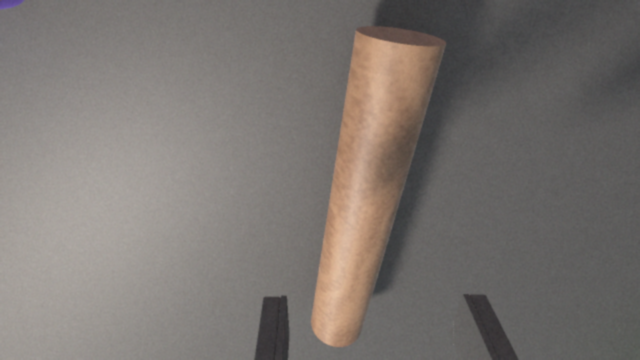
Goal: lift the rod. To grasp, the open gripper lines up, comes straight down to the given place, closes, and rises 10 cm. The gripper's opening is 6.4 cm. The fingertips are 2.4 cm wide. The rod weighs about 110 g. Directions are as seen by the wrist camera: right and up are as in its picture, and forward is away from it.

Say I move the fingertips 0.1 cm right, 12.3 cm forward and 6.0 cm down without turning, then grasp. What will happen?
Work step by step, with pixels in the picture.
Open fingertips: [305, 331] and [391, 330]
Their height above the table: 1.3 cm
Way in: clear.
Between the pads: nothing. They close 0.4 cm to the side of it.
Answer: The fingers miss it, and close on air.
